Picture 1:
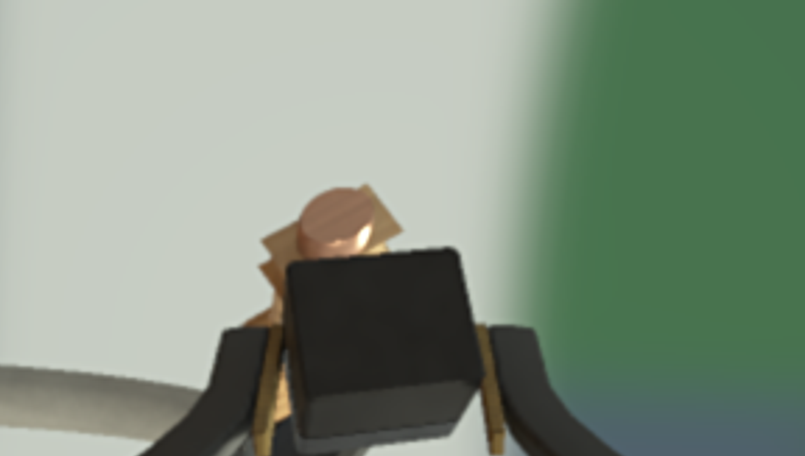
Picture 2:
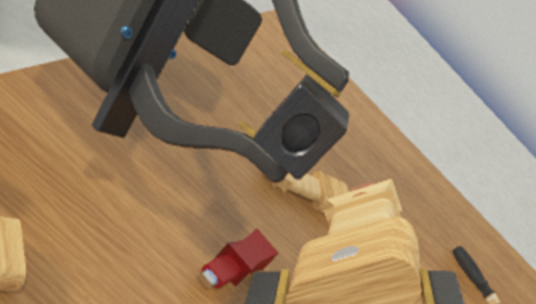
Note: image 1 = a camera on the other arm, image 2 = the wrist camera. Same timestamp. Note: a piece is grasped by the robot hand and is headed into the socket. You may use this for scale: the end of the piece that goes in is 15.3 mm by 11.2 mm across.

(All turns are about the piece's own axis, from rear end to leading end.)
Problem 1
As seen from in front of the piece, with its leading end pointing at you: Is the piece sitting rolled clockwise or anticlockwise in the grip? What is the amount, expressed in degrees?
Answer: clockwise, 19°

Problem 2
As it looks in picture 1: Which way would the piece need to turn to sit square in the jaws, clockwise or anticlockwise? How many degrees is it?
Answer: anticlockwise, 19°
